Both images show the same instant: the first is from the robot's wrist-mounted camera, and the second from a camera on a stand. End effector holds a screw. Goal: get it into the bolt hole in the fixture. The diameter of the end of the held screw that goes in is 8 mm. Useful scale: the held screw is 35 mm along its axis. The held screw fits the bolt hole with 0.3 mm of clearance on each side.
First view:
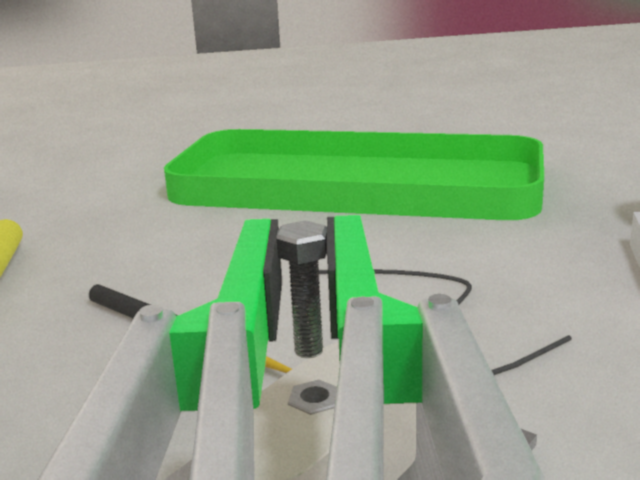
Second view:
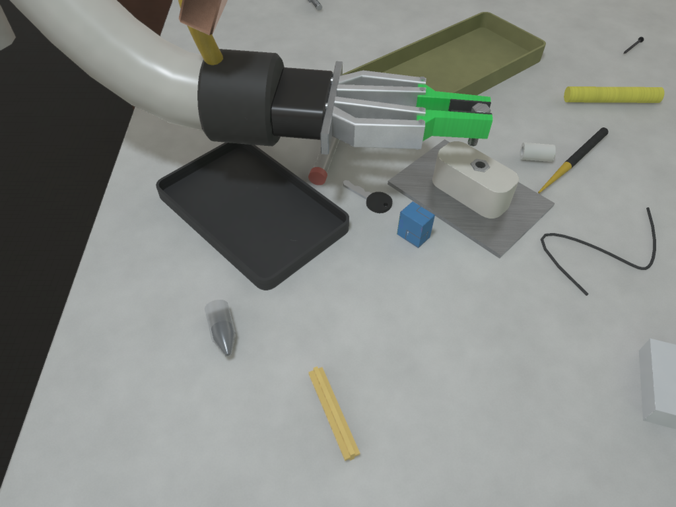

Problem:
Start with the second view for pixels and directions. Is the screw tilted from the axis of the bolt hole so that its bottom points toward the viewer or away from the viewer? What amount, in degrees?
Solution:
0°

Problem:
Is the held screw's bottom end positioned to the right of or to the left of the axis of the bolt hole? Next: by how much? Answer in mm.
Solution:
11.1 mm left

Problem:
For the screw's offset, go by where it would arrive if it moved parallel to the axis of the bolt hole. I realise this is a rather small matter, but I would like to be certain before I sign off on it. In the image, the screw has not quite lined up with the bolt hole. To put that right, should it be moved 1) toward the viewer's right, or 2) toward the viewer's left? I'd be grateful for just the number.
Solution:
1
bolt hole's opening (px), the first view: (314, 394)
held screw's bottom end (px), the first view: (308, 351)
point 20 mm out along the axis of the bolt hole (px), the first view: (311, 334)
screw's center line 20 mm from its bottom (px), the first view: (304, 284)
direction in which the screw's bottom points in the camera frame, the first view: [0.05, 0.92, 0.40]
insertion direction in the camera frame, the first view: [0.05, 0.92, 0.40]
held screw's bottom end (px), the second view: (472, 143)
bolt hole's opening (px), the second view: (480, 164)
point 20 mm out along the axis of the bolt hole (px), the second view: (485, 146)
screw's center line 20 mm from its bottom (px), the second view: (477, 123)
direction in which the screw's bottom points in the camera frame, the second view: [-0.01, 0.63, 0.78]
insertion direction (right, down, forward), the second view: [-0.01, 0.63, 0.78]
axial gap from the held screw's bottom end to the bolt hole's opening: 21.5 mm
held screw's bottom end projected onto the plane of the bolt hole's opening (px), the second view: (467, 163)
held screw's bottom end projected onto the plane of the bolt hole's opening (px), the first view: (312, 418)
